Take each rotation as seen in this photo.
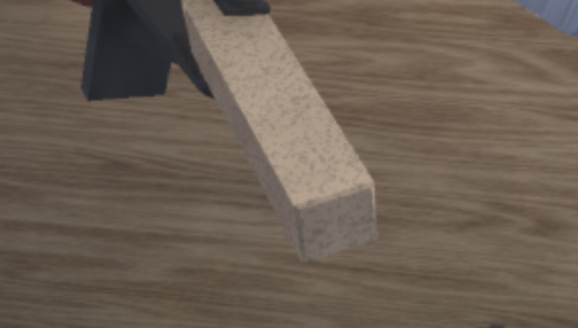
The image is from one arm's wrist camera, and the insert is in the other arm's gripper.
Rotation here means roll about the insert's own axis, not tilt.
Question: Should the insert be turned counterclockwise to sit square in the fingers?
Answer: No
